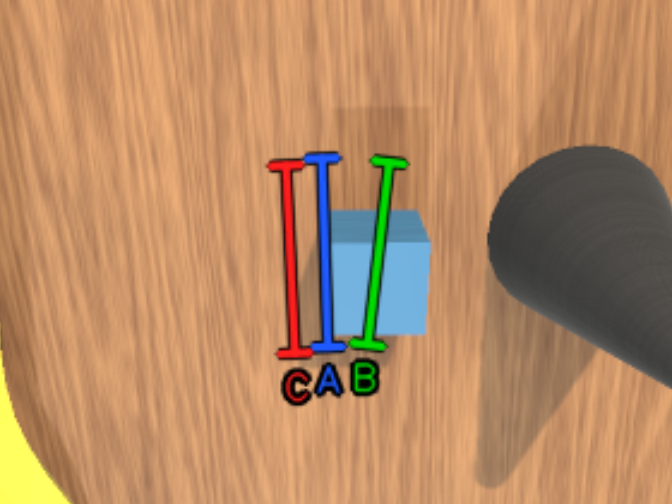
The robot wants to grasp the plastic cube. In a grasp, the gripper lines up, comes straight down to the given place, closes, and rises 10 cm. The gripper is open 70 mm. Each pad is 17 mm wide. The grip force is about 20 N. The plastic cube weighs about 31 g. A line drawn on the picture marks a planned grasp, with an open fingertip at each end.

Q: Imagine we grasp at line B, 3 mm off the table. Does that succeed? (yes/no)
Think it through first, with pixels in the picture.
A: Open fingertips: [367, 344] and [389, 162]
Way in: clear.
The fingers overlap it by 30 mm from their tips.
Width at the pads: 33 mm
Once gripped, the pads press on it head-on.
Weight: about 31 g
Center of mass: [373, 270], 3 mm horizontally from the middle of where it's gripped
The pads can hold that.
Answer: yes
